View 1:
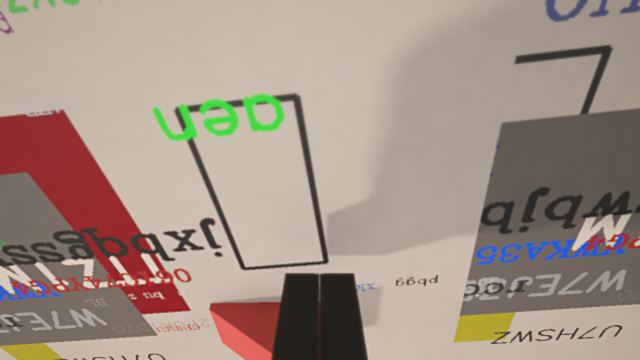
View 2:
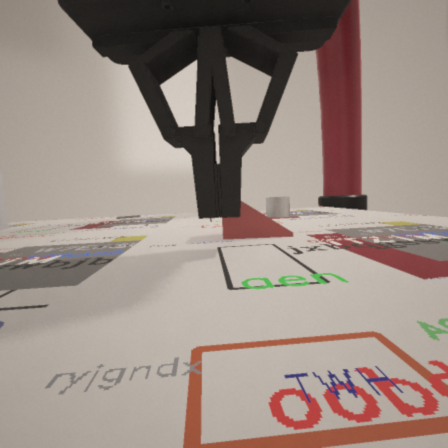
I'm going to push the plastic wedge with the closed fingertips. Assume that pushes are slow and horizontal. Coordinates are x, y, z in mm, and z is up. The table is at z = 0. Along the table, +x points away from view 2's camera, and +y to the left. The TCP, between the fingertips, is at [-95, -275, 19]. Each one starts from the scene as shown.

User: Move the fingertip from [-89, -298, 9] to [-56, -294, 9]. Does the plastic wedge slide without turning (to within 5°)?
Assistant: Yes

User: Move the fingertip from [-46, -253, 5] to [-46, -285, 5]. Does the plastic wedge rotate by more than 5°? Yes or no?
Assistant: No

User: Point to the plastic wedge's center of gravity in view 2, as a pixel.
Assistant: [246, 219]

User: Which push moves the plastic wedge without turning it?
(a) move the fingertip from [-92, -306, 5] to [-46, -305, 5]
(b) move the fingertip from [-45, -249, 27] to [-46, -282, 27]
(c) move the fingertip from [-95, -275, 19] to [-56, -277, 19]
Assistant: (b)

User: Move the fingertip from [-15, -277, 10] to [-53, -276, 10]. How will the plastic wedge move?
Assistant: It slides, and turns counterclockwise by about 45° (seen from above).

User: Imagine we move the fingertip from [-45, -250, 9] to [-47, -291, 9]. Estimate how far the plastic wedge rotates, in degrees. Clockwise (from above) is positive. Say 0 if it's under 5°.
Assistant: 0

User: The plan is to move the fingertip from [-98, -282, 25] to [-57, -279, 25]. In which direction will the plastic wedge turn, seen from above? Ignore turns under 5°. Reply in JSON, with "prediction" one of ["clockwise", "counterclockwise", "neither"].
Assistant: {"prediction": "clockwise"}

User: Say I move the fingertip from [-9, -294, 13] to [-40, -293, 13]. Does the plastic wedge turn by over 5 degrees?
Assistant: No

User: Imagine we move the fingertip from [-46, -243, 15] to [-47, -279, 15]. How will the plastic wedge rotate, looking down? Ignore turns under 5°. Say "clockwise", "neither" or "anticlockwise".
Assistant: neither

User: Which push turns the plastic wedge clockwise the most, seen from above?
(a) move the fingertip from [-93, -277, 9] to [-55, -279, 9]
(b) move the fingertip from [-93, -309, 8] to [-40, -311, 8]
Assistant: (a)
